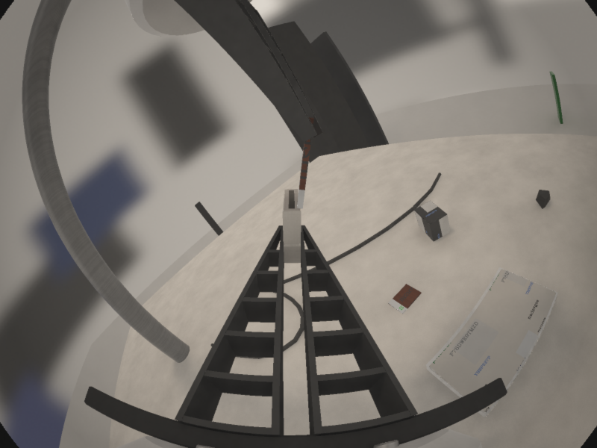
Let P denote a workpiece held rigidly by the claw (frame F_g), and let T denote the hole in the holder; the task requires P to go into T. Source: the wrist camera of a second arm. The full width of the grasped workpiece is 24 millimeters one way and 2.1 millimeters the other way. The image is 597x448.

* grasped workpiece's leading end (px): (300, 198)
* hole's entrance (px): (291, 198)
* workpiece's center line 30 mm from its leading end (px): (309, 123)
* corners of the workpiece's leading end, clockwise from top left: (298, 189), (303, 190), (302, 209), (296, 208)
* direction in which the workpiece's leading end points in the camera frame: [-0.11, 0.91, 0.41]
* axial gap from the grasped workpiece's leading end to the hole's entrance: 1.1 mm
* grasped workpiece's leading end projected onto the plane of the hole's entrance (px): (300, 200)
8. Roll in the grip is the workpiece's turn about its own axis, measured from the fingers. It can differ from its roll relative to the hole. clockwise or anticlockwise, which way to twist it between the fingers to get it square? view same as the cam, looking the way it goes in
clockwise
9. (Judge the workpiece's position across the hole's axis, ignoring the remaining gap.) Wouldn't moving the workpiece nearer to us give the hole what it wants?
No
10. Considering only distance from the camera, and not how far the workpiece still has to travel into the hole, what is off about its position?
It is too close to the camera
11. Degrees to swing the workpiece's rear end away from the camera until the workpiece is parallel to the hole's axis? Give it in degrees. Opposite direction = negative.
0
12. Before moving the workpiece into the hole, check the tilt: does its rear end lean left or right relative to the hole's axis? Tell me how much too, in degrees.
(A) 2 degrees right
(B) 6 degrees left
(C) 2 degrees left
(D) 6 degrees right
D
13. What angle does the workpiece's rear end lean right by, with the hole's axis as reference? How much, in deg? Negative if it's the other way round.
6
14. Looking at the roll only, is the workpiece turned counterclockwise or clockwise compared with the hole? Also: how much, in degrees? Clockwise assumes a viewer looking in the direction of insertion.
clockwise, 3 degrees
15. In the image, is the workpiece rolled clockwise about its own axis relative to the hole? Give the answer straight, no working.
yes
